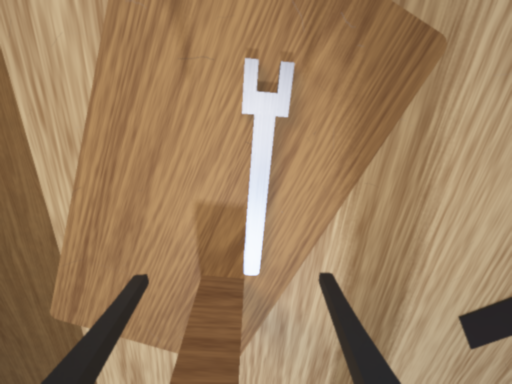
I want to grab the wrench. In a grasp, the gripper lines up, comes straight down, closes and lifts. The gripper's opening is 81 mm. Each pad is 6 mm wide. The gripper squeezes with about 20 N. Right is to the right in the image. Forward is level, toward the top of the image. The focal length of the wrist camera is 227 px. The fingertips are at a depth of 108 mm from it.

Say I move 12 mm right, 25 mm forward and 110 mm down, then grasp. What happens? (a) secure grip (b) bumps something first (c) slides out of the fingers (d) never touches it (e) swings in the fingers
a

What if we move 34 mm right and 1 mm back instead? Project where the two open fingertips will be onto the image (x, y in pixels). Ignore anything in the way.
(219, 279) and (389, 277)

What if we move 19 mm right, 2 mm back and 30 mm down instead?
(201, 244) and (336, 243)

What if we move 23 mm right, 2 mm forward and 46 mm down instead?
(212, 224) and (335, 223)

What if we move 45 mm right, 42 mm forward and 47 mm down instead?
(245, 165) and (380, 164)
